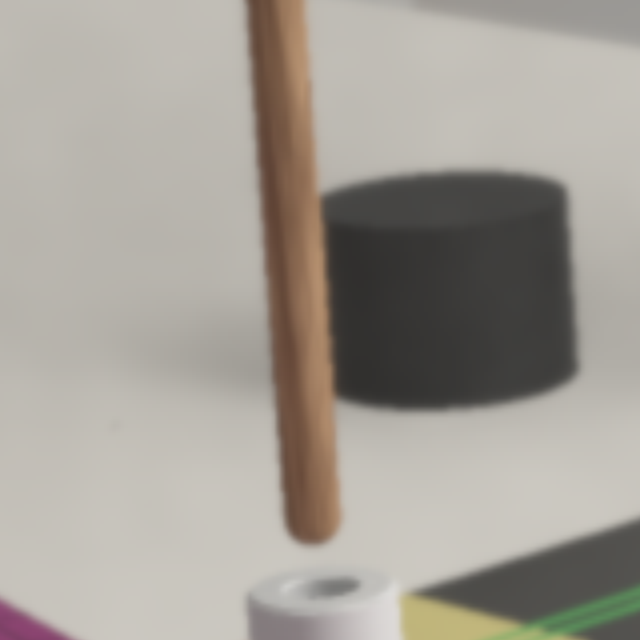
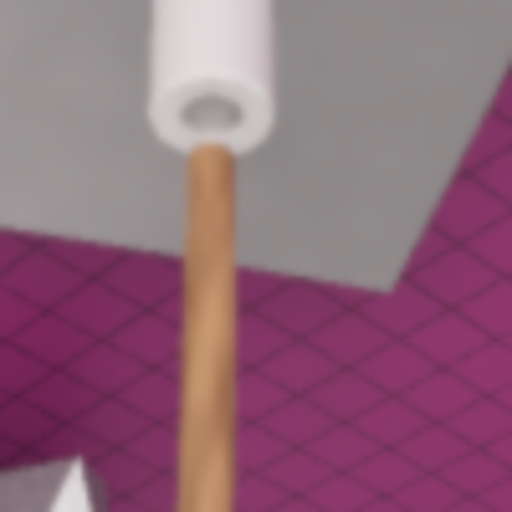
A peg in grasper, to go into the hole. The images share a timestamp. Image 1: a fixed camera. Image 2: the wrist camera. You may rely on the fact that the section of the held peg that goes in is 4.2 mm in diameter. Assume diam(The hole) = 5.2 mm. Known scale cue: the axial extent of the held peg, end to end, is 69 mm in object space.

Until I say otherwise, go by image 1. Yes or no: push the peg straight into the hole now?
Yes. It's lined up and straight, so slide it straight in.
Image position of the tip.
(314, 544)
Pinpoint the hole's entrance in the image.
(321, 586)
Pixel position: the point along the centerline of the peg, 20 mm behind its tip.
(294, 275)
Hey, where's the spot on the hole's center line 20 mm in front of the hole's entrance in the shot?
(300, 318)
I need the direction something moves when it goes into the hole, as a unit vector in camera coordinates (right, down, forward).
[0.04, 0.96, 0.28]
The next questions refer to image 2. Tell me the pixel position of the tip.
(212, 147)
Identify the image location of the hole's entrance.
(212, 118)
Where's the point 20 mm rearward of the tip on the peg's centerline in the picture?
(209, 331)
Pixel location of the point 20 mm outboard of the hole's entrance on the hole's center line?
(210, 298)
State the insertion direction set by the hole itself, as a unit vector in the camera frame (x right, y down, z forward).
[0.07, -0.87, 0.49]
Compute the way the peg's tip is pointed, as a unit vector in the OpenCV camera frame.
[0.07, -0.87, 0.49]
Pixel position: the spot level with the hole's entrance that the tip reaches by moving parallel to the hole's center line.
(212, 120)
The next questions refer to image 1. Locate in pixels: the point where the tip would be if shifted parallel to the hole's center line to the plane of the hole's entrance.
(317, 586)
